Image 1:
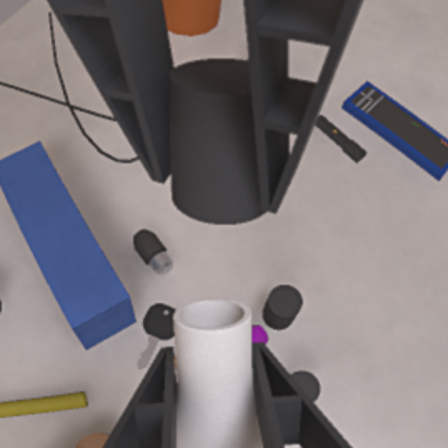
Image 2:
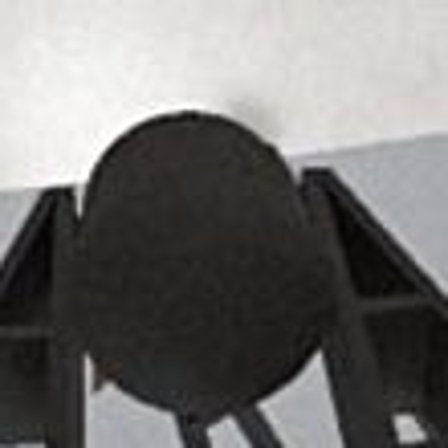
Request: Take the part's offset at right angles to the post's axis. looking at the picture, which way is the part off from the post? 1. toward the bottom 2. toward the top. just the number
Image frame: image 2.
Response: 2
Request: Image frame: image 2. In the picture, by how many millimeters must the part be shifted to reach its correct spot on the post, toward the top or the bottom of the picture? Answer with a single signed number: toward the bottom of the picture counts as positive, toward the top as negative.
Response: +8 mm
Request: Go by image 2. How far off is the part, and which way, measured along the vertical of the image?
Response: 8 mm toward the top
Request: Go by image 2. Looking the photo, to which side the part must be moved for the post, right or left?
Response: Right
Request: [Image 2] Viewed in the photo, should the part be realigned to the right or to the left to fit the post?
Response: Right
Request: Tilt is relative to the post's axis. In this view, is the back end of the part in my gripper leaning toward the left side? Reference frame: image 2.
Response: No
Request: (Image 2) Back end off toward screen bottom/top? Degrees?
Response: Toward screen bottom, 15.9°
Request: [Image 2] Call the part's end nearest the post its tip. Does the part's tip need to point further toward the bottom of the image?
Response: Yes
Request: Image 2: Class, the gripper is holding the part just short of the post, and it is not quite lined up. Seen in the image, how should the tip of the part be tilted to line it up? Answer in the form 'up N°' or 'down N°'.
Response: down 15.9°
